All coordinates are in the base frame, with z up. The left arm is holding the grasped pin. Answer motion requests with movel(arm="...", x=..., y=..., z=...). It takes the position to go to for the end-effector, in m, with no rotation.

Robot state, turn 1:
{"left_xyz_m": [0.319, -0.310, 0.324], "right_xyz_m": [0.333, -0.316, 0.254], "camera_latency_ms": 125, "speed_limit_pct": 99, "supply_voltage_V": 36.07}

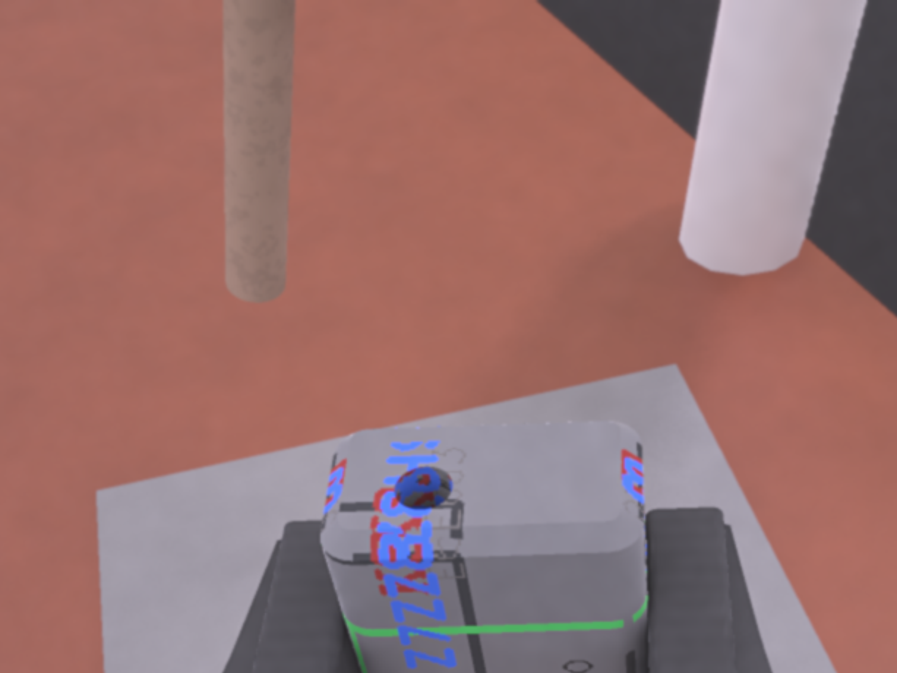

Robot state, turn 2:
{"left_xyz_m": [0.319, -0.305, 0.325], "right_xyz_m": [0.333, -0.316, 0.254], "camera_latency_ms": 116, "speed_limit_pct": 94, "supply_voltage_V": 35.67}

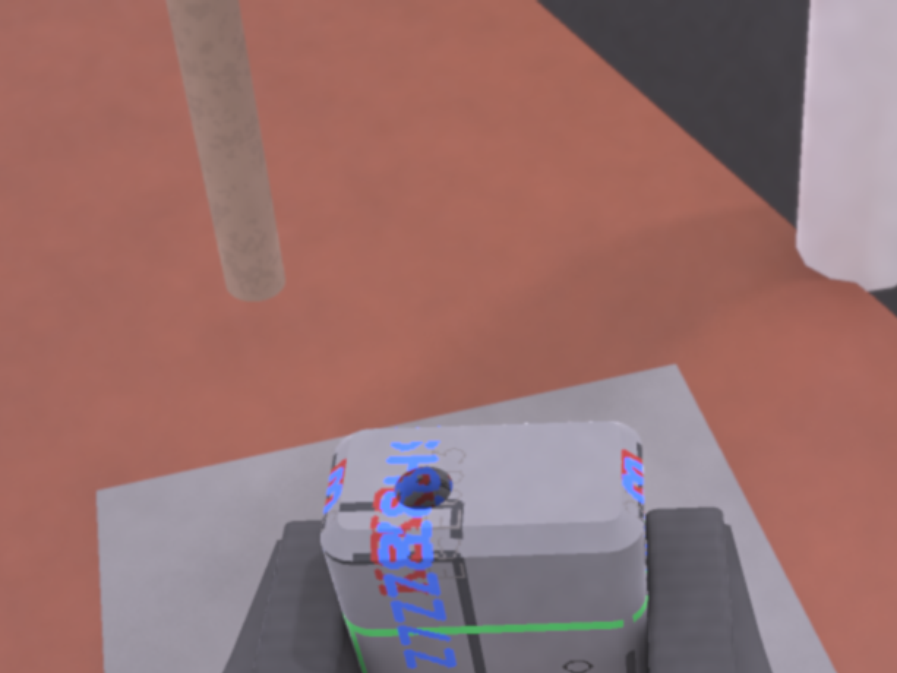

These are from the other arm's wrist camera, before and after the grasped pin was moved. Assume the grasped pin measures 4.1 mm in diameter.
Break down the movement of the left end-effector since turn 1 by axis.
[0.000, 0.005, 0.001]
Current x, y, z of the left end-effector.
[0.319, -0.305, 0.325]
